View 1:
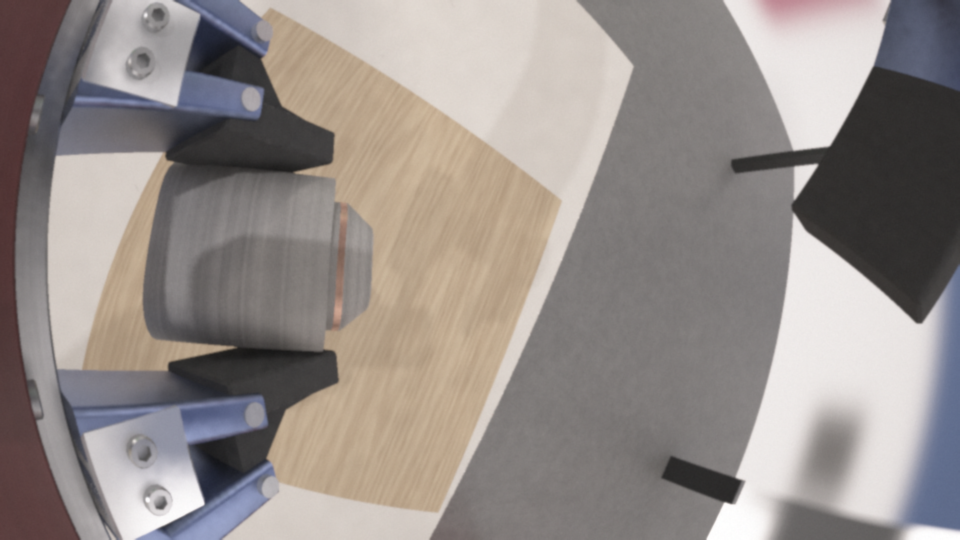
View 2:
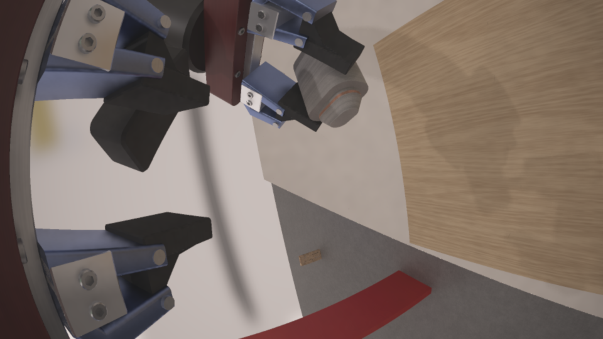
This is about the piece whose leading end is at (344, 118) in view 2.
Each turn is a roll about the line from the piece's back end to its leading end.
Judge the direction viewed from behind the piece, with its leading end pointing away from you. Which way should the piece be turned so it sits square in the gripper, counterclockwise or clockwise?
Clockwise
